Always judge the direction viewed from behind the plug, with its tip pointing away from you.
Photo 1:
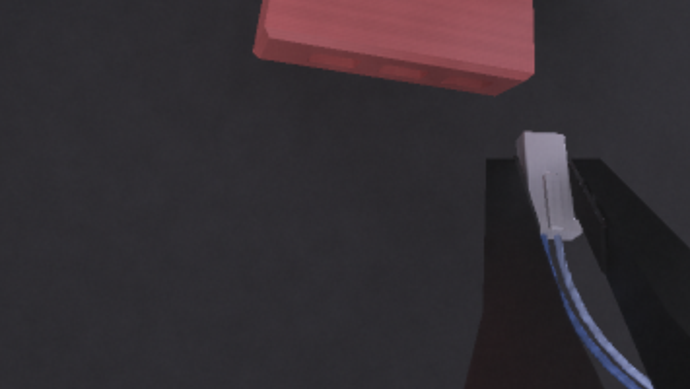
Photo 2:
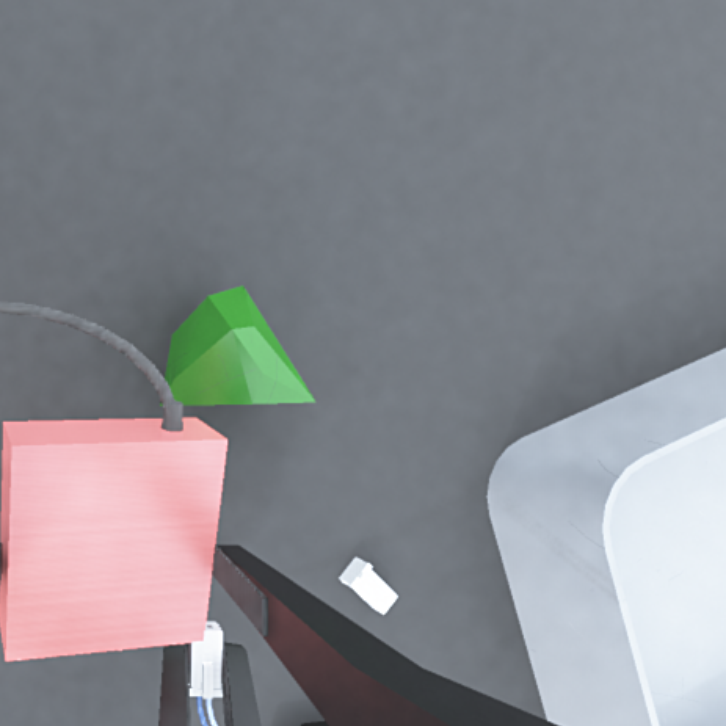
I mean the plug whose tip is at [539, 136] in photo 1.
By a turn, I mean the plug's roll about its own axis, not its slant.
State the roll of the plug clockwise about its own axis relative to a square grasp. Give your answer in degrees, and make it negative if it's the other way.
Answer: 12
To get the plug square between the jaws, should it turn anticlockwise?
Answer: Yes
